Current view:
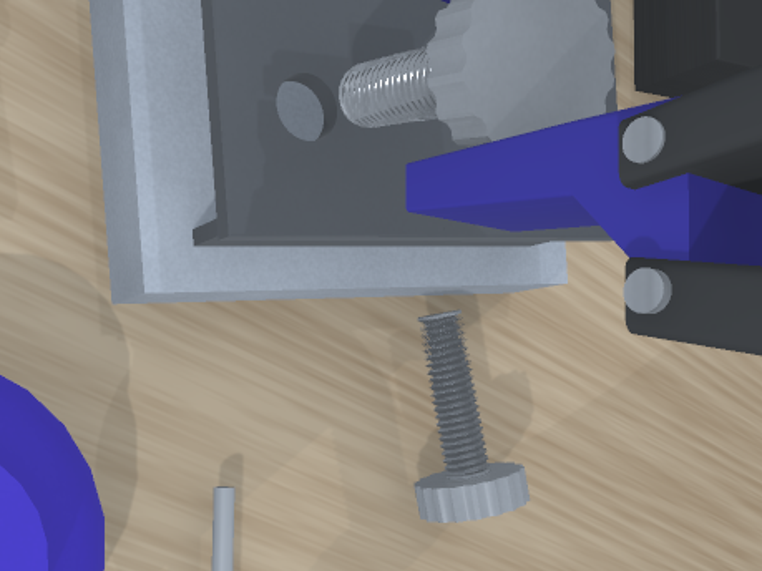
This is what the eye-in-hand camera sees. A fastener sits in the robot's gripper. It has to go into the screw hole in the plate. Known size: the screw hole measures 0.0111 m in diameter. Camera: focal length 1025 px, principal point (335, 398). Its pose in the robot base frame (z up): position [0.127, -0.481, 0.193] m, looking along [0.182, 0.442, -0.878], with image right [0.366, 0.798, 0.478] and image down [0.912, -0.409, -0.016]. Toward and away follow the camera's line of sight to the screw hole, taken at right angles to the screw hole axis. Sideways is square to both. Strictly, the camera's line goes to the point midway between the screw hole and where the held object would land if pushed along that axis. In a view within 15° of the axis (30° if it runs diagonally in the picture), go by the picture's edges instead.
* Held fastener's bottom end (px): (364, 95)
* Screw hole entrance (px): (307, 106)
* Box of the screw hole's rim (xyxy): [276, 72, 337, 141]
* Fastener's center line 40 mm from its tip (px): (528, 64)
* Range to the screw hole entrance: 17.4 cm
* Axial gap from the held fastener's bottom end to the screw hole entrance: 9.0 mm
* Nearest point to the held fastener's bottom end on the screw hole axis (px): (333, 91)
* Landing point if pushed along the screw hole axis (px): (336, 111)
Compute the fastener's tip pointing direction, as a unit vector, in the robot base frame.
[-0.16, 0.06, -0.98]
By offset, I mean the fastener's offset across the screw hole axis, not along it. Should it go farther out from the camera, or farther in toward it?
Farther in toward the camera, 4.7 mm.
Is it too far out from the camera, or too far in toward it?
Too far out from the camera, 4.7 mm.
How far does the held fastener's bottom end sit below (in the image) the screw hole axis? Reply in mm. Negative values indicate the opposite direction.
2.9
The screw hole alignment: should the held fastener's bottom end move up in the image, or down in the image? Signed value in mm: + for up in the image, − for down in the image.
2.9
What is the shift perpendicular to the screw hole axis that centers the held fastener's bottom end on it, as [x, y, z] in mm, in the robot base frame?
[-2.2, -5.1, 0.0]
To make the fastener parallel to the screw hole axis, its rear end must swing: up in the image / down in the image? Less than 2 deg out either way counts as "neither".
Up
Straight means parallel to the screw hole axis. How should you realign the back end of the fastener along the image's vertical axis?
Tilt it up
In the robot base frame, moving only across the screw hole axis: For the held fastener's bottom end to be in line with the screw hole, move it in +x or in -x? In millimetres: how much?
-x, 2.2 mm
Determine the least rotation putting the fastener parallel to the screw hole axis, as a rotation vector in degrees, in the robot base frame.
[-3, -9, 0]
